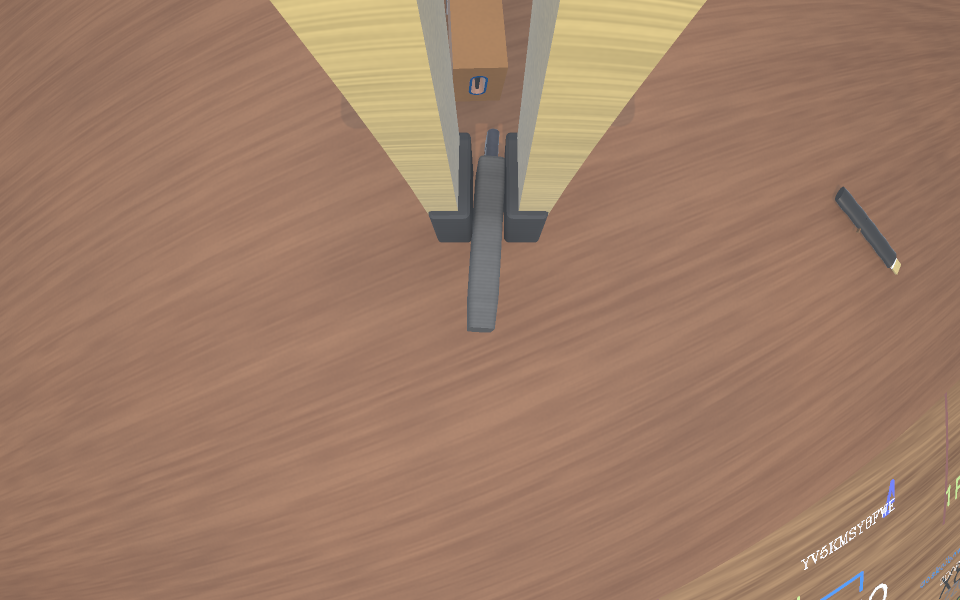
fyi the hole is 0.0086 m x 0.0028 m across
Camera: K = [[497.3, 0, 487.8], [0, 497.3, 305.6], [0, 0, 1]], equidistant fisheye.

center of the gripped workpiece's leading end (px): (492, 137)
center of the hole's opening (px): (478, 85)
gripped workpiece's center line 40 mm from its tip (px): (480, 325)
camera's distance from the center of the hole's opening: 11.1 cm
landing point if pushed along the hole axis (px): (488, 87)
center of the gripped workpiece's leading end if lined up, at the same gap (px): (481, 136)

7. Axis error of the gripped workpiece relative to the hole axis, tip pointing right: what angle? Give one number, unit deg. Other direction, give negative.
7

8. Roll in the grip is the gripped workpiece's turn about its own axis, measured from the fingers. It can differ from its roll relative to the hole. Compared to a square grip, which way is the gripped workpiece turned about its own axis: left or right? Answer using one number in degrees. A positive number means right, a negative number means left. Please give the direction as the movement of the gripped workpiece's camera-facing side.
5

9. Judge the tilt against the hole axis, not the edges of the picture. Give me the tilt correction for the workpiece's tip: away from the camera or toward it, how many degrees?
Toward the camera, 8°

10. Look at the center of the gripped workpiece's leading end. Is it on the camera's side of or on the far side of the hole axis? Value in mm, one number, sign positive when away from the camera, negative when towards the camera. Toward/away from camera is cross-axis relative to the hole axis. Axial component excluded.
1.1

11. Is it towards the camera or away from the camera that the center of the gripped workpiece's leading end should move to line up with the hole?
towards

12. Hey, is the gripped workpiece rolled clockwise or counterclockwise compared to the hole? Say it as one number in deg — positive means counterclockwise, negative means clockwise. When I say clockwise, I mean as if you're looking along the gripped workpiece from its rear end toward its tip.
-1
